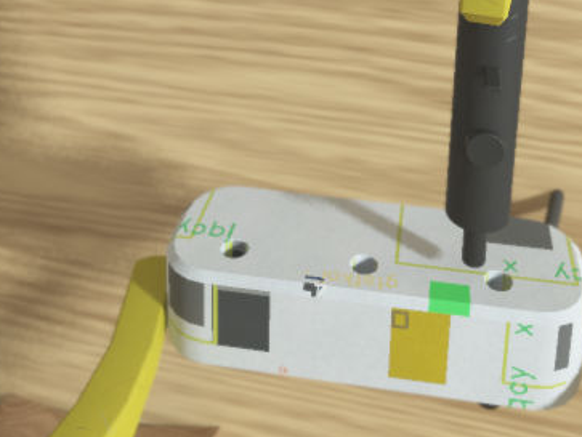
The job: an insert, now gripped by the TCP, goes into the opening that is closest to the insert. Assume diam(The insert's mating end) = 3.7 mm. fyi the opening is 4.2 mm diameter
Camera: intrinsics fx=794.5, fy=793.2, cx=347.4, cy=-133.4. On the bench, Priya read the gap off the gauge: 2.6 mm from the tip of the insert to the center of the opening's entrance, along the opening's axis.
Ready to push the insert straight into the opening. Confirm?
Not yet. Shift the insert 4.0 mm right. Then guide it straight in.
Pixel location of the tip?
(473, 259)
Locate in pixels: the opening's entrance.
(498, 280)
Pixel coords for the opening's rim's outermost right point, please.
(512, 283)
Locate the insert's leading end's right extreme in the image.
(485, 262)
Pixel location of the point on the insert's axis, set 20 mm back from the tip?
(482, 143)
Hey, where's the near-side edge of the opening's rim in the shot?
(498, 290)
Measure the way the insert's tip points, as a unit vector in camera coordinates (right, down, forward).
[-0.03, 0.97, 0.22]
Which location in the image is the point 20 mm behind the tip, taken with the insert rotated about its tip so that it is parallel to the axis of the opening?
(482, 143)
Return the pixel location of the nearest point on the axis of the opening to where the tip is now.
(499, 266)
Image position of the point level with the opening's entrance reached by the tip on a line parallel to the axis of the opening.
(472, 274)
